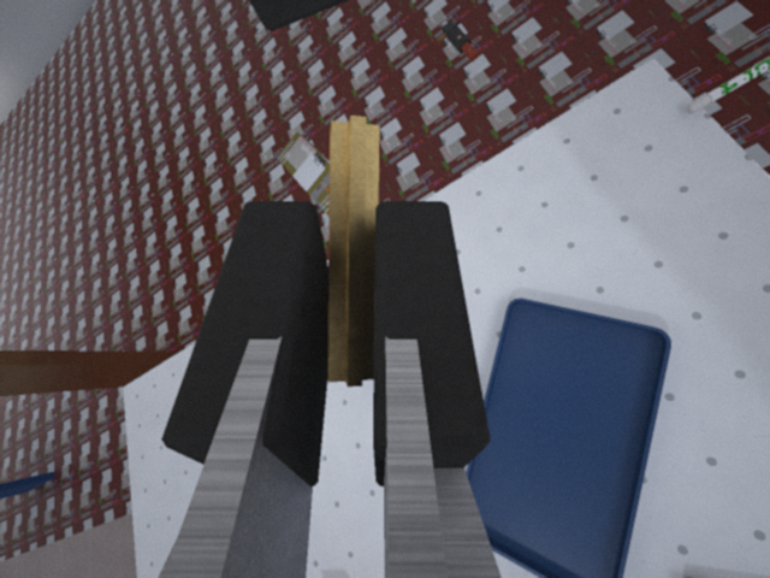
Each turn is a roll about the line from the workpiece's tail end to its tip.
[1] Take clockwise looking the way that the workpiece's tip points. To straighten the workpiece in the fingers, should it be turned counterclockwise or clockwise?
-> Counterclockwise

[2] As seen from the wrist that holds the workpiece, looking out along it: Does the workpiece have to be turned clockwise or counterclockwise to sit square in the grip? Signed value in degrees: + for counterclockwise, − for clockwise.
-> +13.0

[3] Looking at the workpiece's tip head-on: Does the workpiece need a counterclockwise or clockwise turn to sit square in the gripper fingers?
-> Clockwise

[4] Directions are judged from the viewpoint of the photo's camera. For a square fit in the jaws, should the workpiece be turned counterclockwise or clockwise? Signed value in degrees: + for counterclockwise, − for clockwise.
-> +13.0
